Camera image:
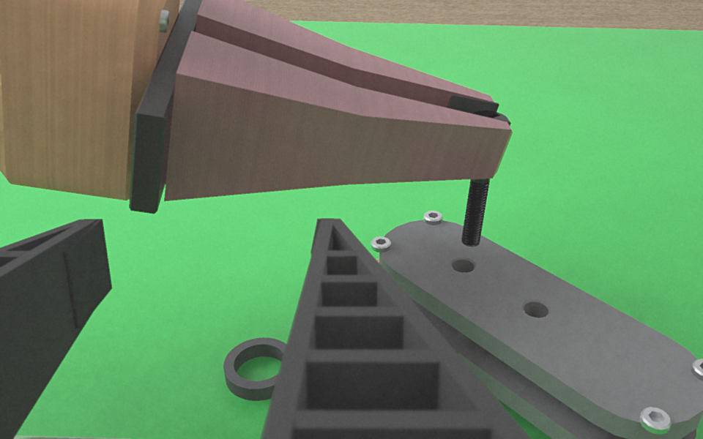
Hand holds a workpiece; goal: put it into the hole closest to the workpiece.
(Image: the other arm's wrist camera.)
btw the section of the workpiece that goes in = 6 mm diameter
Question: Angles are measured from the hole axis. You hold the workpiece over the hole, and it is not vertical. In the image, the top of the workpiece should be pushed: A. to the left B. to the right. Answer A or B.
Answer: A
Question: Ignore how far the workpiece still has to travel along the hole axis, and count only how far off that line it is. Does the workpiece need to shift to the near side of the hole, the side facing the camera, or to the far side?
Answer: near
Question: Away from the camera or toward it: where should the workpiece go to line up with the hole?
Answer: Toward it
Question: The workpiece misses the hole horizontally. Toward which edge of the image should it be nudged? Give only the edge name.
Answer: left
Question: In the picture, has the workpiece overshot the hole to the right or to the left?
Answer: It has overshot to the right.
